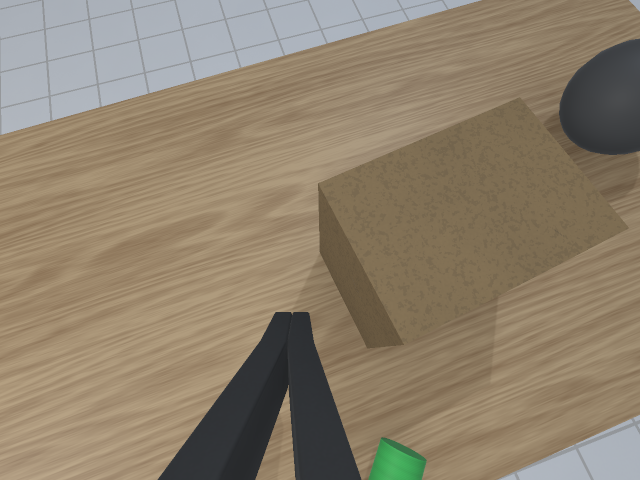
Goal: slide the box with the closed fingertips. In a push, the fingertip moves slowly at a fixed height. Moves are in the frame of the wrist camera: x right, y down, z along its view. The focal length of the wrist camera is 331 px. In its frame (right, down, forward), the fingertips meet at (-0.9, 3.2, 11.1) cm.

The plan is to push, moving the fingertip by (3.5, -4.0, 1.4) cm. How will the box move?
It slides, and turns clockwise by about 20° (seen from above).

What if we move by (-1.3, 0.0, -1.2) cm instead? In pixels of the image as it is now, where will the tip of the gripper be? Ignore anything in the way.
(246, 345)

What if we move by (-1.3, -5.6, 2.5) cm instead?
(266, 180)

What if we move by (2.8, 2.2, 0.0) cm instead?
(376, 399)

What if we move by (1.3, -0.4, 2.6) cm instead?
(329, 306)

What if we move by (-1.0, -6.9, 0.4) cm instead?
(263, 132)

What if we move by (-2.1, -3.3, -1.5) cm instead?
(215, 237)
